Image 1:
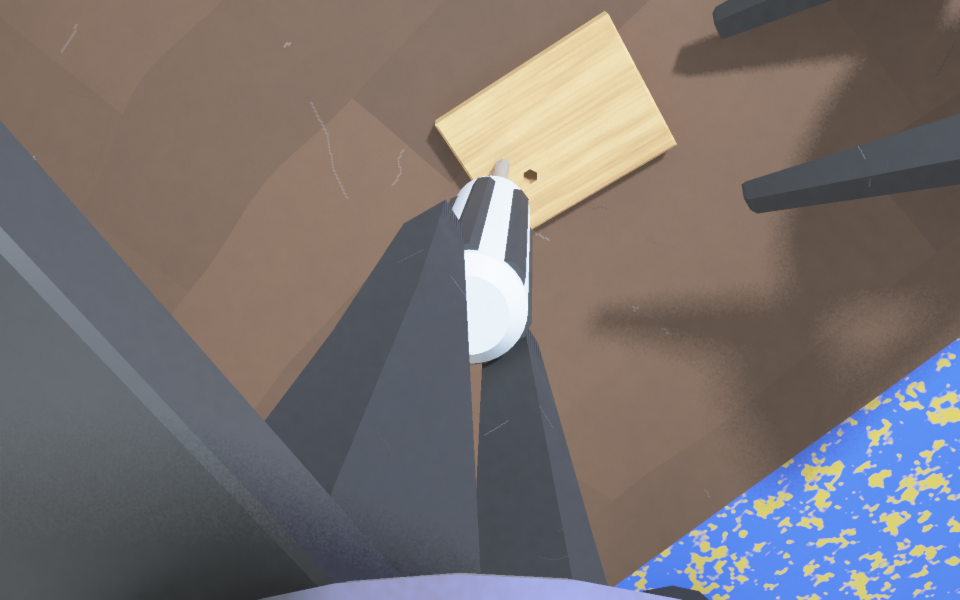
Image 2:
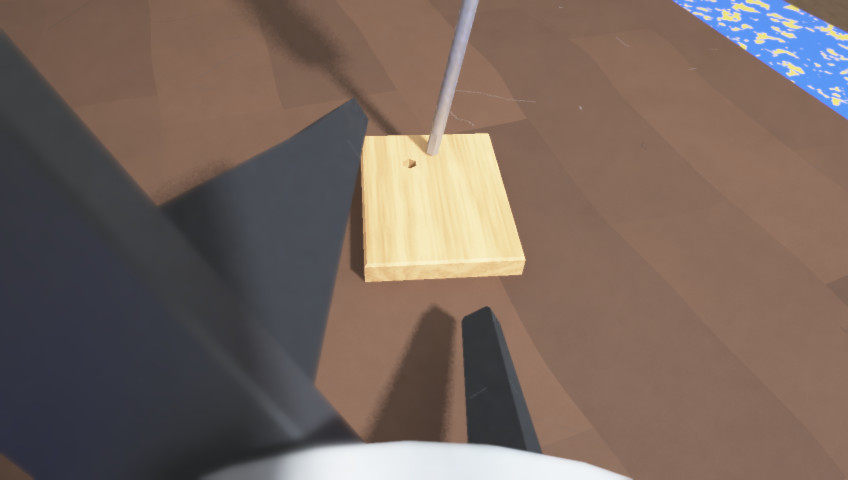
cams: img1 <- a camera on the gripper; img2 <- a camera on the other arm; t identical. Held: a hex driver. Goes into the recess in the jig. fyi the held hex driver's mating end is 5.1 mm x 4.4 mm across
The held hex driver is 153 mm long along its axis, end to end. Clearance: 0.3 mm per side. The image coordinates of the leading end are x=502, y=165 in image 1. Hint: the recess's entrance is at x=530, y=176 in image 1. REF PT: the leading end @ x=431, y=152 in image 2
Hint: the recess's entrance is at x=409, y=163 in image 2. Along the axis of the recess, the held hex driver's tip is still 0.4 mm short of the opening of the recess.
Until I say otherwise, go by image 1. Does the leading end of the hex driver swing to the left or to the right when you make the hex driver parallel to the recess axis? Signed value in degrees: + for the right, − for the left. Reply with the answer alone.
-3
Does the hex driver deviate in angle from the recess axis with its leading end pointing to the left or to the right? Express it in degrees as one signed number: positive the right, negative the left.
3
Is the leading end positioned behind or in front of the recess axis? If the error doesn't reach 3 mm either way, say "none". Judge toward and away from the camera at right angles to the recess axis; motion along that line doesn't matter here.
in front
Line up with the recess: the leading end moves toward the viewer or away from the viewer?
away
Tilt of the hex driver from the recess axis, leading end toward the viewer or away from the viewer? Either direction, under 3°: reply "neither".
away
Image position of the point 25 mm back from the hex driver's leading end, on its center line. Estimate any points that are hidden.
x=499, y=177
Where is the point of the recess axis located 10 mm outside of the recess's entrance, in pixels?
x=532, y=185
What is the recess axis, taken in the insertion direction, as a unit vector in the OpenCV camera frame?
[-0.01, -0.45, 0.89]
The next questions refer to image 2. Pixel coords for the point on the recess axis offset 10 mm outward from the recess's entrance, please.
x=410, y=142
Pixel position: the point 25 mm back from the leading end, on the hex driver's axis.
x=445, y=96
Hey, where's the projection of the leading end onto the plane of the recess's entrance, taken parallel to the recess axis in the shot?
x=431, y=153
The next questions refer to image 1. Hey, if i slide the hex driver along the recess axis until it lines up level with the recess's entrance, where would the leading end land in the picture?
x=502, y=164
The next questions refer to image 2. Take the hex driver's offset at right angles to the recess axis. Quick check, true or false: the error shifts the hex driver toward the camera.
False
